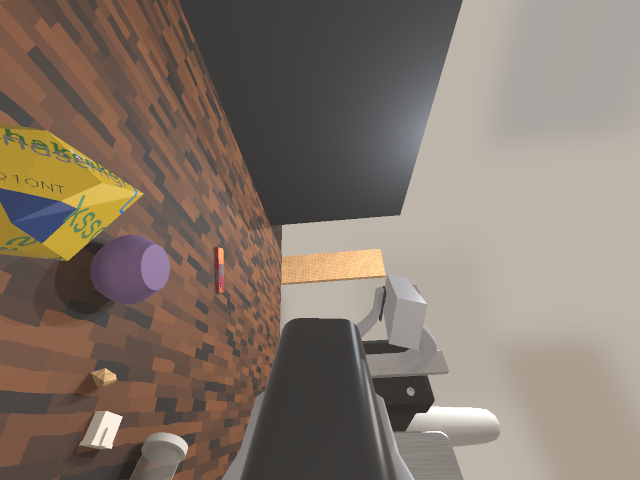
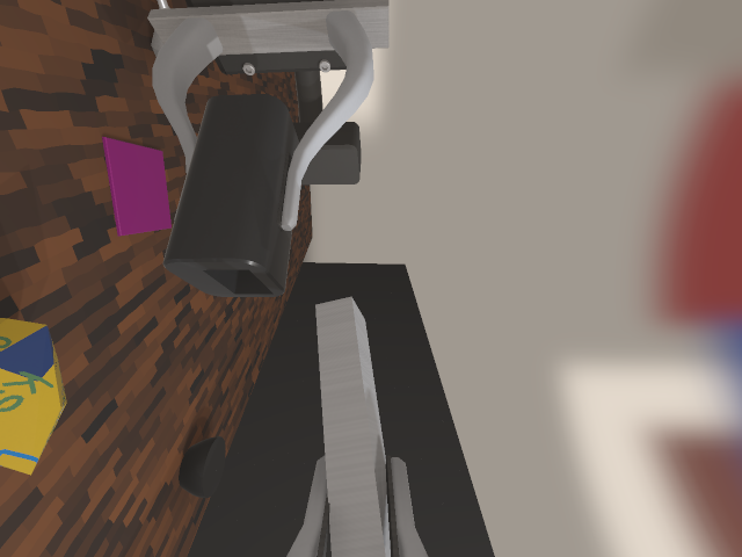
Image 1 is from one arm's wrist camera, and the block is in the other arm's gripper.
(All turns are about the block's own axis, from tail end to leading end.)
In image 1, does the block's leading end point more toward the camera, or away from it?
toward

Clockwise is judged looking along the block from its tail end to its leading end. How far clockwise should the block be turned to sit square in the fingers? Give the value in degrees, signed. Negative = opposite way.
13.1

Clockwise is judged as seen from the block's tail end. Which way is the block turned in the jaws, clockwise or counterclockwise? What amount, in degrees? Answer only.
counterclockwise, 13.1°
